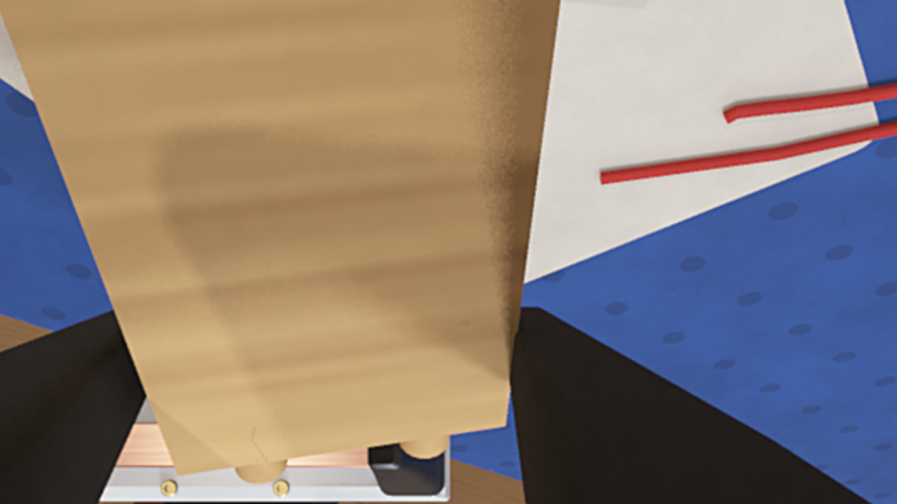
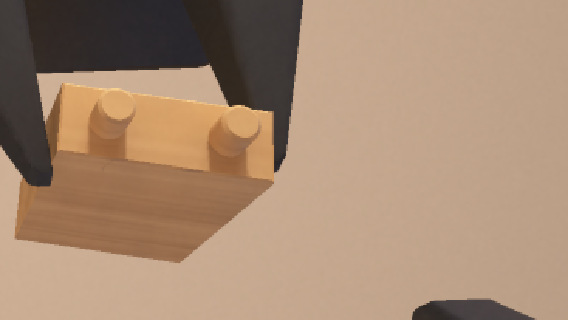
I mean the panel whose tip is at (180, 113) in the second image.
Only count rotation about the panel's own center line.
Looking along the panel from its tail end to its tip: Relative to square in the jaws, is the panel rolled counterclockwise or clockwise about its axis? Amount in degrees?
counterclockwise, 11.7 deg
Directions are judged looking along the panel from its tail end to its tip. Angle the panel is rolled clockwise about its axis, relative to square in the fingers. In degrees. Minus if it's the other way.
-11.7
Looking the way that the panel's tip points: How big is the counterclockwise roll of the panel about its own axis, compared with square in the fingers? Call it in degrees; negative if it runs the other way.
11.7
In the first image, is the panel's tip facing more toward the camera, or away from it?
away
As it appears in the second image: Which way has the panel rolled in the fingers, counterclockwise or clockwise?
clockwise
